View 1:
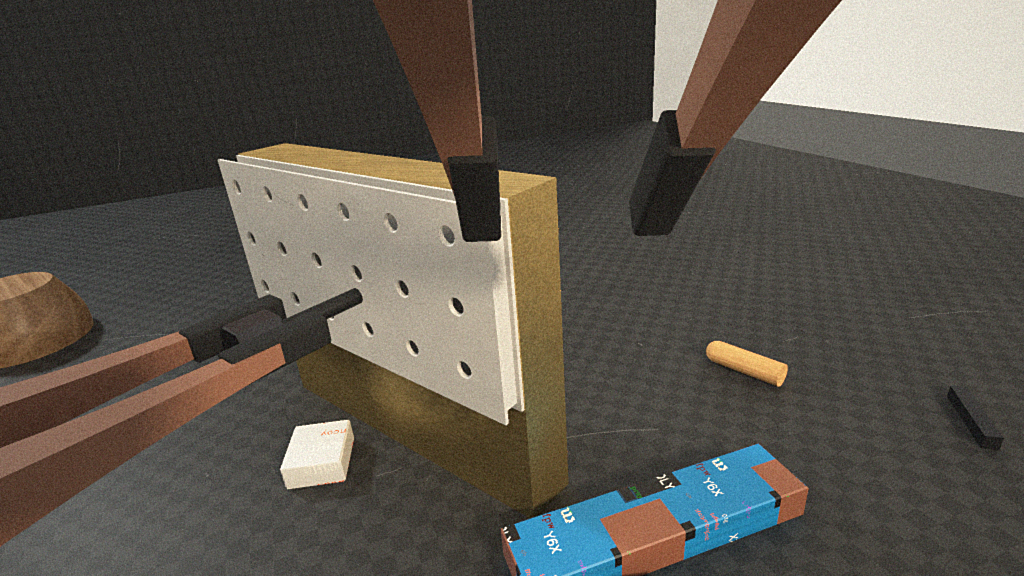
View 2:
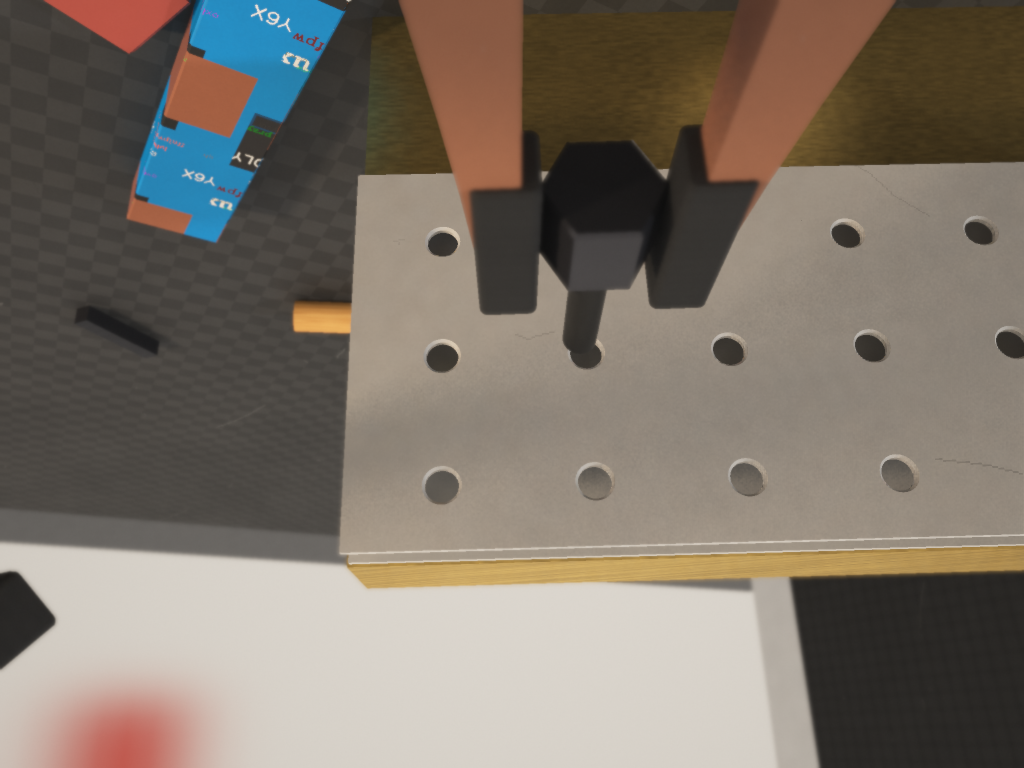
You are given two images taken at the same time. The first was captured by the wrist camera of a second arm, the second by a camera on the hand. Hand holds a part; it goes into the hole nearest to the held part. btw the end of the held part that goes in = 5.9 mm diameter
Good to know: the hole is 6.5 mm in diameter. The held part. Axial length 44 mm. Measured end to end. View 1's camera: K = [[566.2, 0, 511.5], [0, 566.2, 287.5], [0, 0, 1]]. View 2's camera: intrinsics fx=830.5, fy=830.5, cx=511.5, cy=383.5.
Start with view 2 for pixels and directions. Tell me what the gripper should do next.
Shift the part 2 mm right and 8 mm away from the camera. Then slide it straight in.
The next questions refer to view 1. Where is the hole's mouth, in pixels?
(402, 288)
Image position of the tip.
(357, 295)
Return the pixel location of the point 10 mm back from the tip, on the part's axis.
(333, 306)
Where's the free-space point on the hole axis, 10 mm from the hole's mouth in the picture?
(381, 298)
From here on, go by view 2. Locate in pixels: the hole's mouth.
(586, 352)
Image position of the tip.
(579, 338)
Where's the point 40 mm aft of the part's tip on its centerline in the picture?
(601, 206)
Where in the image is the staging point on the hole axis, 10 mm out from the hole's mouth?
(591, 330)
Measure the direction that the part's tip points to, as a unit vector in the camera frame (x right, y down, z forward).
[0.01, 0.37, 0.93]
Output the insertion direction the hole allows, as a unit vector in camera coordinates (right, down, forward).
[-0.01, 0.39, 0.92]
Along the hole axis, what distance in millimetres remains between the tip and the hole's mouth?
22 mm
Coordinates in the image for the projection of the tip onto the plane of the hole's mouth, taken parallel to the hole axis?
(570, 387)
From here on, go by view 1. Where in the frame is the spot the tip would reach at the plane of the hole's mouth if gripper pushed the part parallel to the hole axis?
(405, 273)
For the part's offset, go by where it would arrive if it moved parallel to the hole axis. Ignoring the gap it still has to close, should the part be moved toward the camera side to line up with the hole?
No
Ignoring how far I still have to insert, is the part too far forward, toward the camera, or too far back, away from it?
It's too far forward.
